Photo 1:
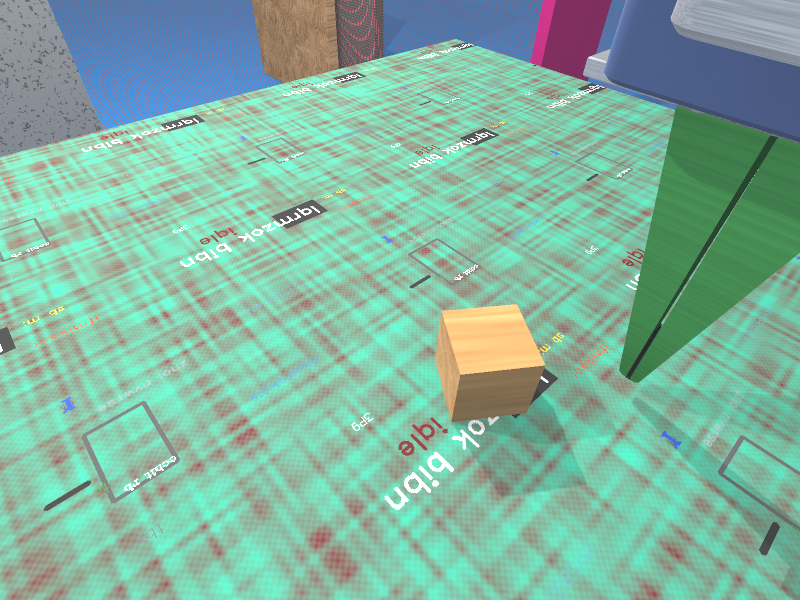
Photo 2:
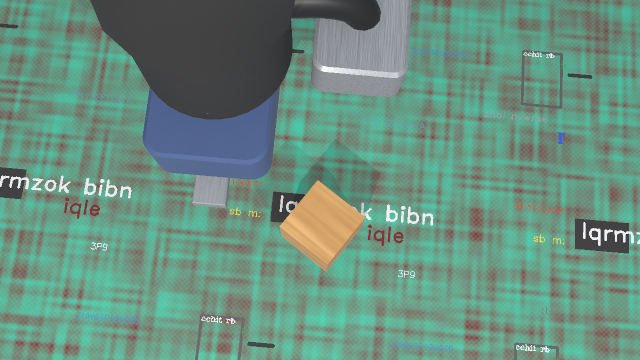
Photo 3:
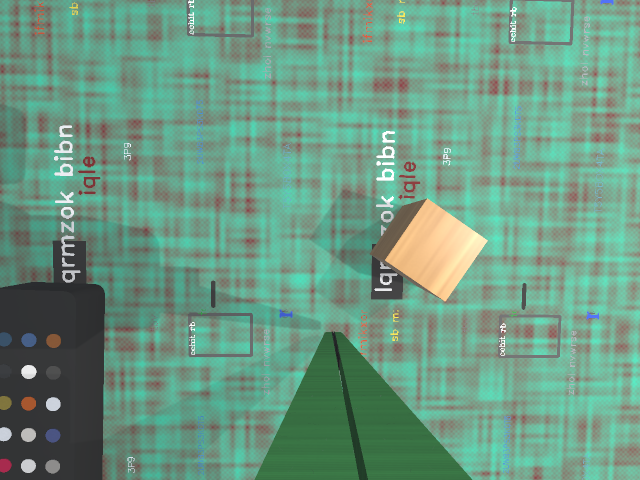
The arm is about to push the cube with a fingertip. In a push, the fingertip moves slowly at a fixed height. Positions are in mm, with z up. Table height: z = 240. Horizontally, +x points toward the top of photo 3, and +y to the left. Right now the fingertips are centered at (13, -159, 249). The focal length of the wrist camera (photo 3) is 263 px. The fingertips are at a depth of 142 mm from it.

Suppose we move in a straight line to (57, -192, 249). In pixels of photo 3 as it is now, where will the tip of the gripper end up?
(394, 253)

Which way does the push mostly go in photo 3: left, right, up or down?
up

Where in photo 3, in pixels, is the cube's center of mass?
(421, 248)

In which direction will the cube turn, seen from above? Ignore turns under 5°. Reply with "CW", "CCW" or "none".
CW
